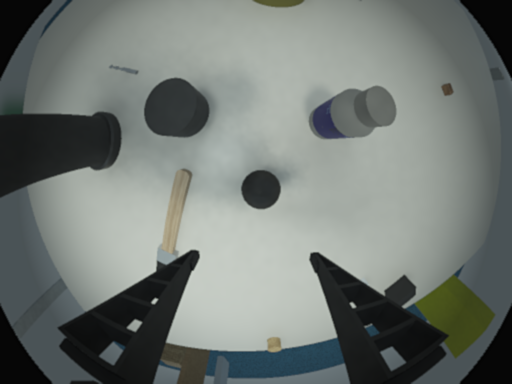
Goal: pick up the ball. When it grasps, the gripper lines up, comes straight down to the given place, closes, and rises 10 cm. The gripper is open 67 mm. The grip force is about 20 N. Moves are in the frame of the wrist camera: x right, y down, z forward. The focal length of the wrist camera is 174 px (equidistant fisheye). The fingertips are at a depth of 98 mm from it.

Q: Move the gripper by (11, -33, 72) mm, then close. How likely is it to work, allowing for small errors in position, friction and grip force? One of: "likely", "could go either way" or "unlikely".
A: unlikely

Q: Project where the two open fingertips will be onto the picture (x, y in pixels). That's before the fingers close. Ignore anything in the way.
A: (232, 196) and (299, 197)

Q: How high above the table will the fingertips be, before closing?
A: 38 mm

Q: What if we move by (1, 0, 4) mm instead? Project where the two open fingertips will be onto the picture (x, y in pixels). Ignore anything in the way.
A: (203, 252) and (310, 253)

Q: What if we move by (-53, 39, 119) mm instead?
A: (192, 248) and (240, 251)

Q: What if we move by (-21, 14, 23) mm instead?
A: (185, 258) and (272, 264)

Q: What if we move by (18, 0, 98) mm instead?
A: (241, 225) and (299, 225)
